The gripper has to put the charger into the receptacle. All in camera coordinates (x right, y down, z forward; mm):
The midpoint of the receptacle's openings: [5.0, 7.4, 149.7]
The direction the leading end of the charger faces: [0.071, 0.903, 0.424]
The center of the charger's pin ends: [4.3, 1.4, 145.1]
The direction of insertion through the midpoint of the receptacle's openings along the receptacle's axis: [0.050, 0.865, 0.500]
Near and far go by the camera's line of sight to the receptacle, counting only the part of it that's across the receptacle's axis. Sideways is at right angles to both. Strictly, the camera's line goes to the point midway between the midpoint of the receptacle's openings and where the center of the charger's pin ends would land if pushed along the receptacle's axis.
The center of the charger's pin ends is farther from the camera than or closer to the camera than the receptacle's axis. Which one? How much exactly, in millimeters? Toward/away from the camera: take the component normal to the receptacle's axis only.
1.0 mm closer
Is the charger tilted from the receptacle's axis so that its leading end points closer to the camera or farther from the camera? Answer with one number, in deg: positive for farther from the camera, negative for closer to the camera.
-4.8
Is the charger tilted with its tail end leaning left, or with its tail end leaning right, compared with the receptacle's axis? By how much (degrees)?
1.3° left
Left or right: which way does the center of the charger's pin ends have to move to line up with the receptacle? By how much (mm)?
0.3 mm right
